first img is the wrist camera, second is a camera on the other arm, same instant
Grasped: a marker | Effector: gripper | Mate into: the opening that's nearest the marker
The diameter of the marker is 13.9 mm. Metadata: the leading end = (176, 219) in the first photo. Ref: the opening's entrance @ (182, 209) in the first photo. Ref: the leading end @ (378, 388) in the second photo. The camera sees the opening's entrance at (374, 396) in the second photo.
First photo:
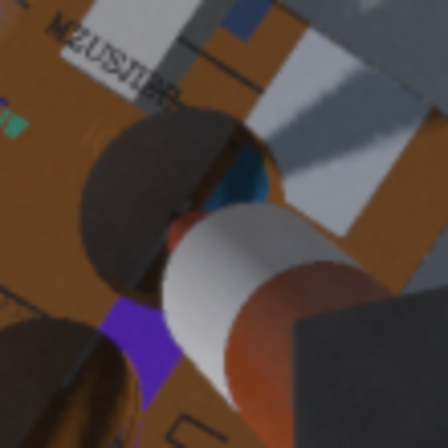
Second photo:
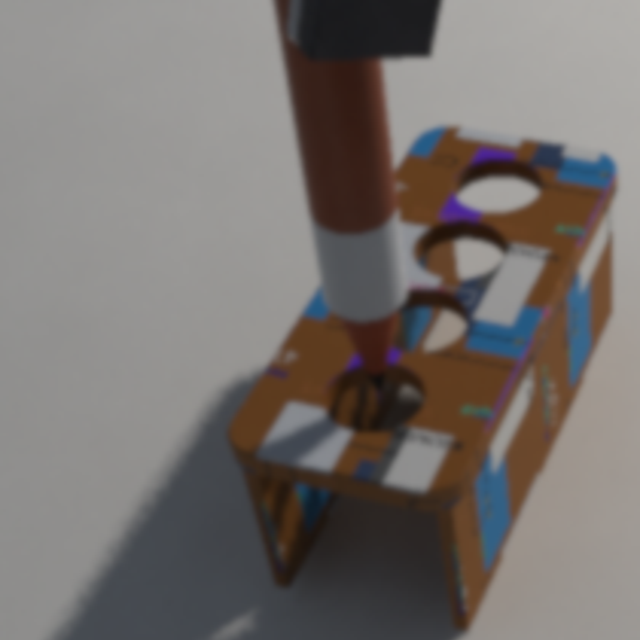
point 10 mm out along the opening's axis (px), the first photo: (215, 245)
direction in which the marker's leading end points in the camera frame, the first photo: [-0.27, -0.15, 0.95]
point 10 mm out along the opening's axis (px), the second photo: (366, 353)
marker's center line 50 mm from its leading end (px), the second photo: (345, 153)
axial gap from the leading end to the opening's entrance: 1 mm
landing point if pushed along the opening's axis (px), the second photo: (379, 394)
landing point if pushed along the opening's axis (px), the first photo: (171, 214)
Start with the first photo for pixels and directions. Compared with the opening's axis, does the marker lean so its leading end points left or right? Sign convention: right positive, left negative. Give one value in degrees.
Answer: 1
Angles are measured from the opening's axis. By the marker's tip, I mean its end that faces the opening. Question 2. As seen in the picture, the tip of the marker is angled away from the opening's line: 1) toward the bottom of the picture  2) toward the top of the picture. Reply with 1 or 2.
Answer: 1
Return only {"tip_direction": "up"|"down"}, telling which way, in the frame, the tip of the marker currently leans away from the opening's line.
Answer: {"tip_direction": "down"}
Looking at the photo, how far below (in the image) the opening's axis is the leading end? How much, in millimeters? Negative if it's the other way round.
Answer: 0
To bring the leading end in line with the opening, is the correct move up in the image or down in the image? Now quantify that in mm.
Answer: 0 mm
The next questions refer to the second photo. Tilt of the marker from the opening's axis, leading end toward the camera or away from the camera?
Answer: away
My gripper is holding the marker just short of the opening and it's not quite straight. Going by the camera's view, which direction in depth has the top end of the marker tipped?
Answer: Toward the camera
